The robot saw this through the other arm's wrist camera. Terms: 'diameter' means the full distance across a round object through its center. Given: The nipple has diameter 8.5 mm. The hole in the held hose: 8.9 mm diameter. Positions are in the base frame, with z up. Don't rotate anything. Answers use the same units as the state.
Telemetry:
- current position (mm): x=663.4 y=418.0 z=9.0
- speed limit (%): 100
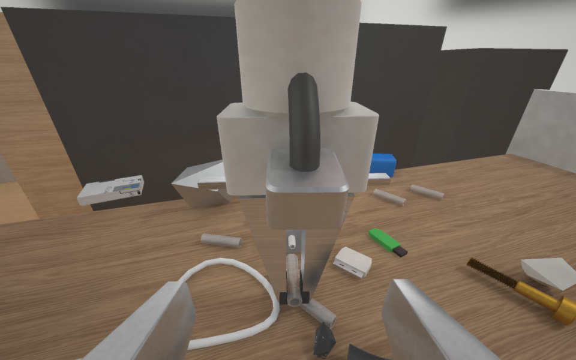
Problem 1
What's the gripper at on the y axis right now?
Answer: 418.0
